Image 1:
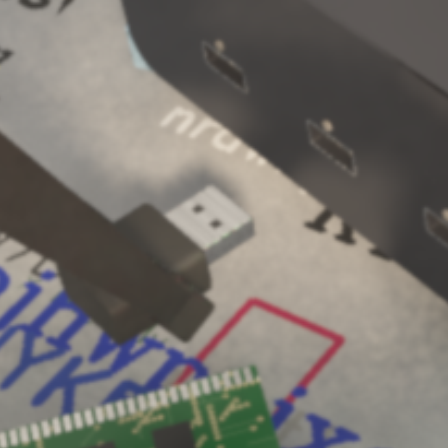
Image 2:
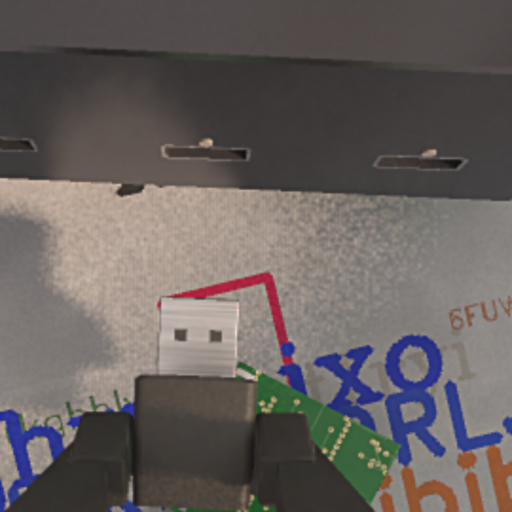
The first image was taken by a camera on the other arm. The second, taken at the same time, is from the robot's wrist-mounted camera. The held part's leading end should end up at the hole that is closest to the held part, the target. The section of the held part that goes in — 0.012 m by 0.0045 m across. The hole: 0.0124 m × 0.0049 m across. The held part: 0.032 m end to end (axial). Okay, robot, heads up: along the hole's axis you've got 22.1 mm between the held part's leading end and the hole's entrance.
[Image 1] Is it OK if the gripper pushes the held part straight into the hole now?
Yes. It's lined up and straight, so push it straight in.

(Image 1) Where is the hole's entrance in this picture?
(331, 147)

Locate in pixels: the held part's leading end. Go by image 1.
(234, 209)

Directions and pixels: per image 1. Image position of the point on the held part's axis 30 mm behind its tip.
(95, 298)

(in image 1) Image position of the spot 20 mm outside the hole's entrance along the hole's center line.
(244, 203)

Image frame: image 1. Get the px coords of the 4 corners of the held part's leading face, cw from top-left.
(212, 183), (253, 216), (257, 235), (216, 202)

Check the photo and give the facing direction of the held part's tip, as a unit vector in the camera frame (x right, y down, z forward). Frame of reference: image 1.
[0.77, -0.53, 0.36]

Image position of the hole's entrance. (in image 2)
(205, 153)

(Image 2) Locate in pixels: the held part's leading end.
(199, 299)

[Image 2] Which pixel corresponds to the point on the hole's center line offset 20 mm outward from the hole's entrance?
(200, 286)

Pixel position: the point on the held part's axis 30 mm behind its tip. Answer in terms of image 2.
(191, 494)

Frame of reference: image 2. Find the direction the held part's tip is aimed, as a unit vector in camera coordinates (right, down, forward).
[0.04, -1.00, -0.06]

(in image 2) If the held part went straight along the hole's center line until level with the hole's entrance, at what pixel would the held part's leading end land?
(205, 153)

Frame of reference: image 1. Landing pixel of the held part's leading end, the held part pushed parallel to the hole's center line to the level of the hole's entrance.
(331, 147)
